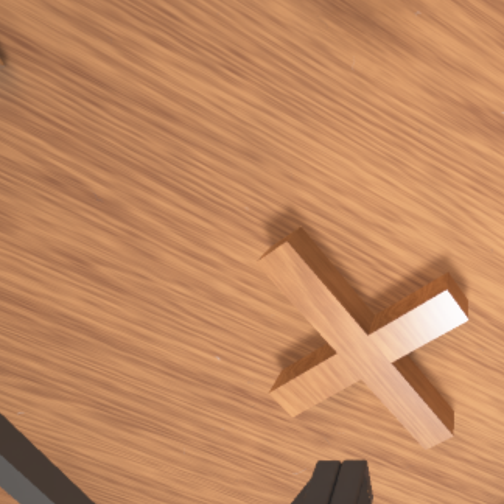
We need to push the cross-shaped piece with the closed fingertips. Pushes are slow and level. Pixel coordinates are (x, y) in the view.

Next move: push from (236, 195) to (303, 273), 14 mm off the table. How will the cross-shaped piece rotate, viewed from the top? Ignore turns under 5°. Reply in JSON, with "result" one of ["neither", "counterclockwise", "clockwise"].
{"result": "neither"}
